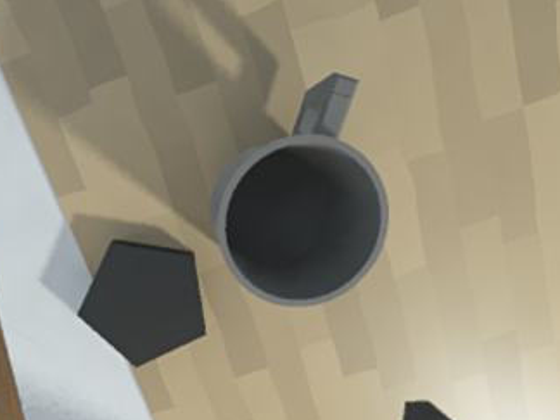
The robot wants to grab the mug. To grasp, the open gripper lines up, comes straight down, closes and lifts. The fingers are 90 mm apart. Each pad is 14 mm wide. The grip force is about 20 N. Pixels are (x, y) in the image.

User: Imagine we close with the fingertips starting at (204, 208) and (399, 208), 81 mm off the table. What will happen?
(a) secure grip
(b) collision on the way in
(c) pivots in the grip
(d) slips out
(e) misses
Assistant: a
